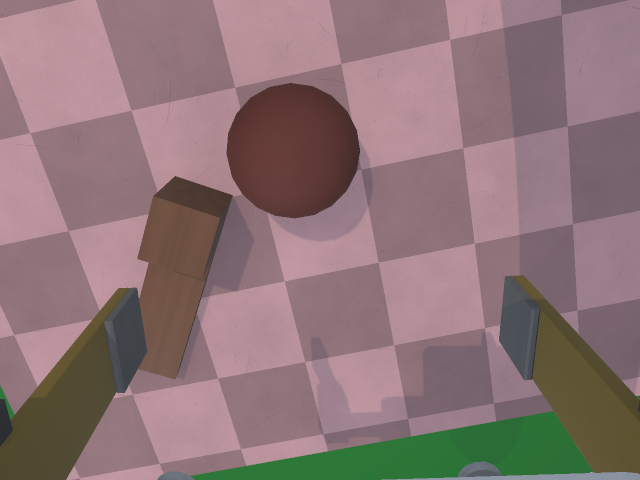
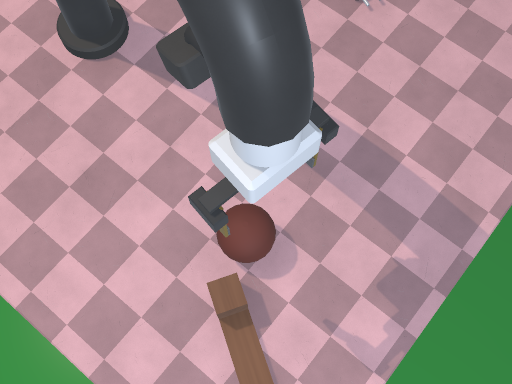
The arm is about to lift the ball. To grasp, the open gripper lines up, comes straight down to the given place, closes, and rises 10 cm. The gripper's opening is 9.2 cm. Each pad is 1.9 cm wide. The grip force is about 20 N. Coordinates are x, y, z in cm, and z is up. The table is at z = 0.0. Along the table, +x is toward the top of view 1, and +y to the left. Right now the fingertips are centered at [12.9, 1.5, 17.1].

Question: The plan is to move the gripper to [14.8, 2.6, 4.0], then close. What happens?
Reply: It's held firmly, and lifts cleanly.
